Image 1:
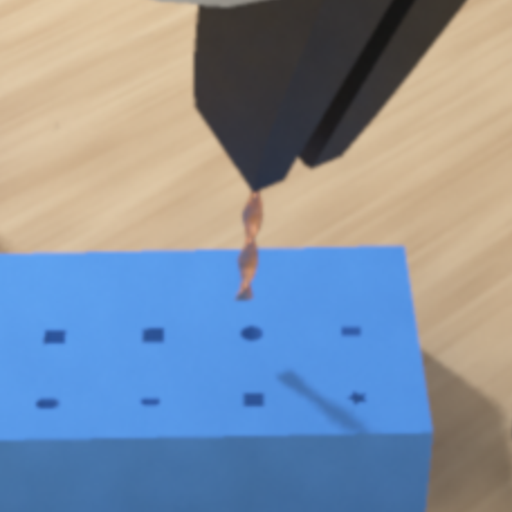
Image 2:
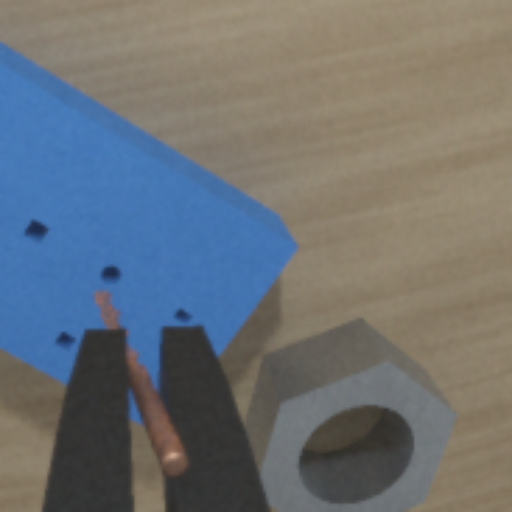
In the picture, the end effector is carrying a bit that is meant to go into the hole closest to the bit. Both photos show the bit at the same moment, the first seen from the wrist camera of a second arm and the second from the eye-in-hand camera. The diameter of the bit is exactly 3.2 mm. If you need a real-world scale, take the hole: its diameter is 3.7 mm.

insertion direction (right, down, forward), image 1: [0.04, 0.76, 0.65]
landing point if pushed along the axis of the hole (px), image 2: [102, 276]
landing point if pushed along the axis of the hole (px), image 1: [244, 337]
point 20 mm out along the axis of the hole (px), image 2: [113, 323]
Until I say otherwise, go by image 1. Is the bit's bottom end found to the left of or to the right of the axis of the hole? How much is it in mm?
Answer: 1.2 mm left
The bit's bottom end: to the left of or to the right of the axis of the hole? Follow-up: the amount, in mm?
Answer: 1.2 mm left
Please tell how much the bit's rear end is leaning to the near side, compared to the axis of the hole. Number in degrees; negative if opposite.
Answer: -7
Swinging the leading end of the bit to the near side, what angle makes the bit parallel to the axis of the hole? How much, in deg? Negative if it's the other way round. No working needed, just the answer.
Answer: -7
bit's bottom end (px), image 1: [243, 298]
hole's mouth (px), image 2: [111, 275]
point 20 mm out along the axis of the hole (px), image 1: [250, 231]
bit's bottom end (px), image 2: [102, 294]
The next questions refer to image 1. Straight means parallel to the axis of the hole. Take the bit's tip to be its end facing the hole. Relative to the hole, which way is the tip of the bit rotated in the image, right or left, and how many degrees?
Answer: Left, 6 degrees
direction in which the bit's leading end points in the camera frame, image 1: [-0.07, 0.83, 0.56]
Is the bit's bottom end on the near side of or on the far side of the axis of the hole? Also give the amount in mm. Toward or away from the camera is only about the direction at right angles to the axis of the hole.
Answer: 1.1 mm to the near side
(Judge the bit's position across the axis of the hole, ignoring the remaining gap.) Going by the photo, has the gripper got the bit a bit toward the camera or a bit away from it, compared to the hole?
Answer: A bit toward the camera, 1.1 mm.
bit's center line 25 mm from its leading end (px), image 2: [128, 356]
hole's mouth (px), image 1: [251, 333]
